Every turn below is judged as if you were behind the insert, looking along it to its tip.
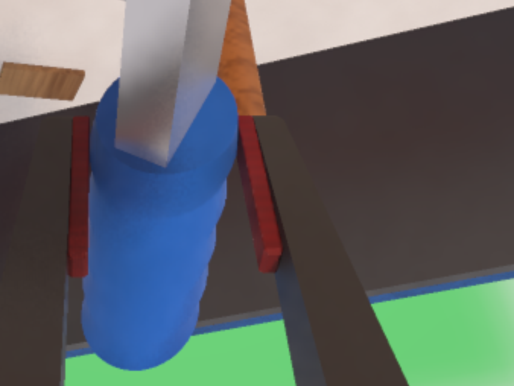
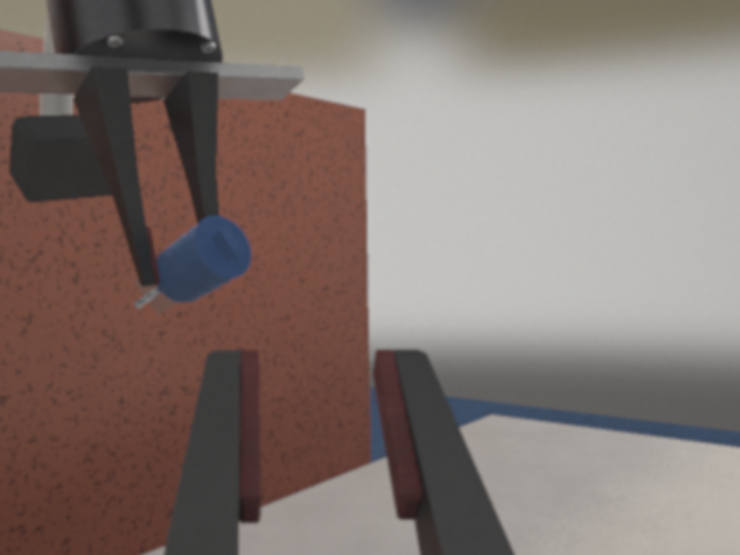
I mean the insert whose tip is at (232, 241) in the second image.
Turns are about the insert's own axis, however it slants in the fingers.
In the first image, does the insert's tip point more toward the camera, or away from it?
Away

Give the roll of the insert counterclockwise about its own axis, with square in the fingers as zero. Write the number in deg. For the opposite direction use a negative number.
-27
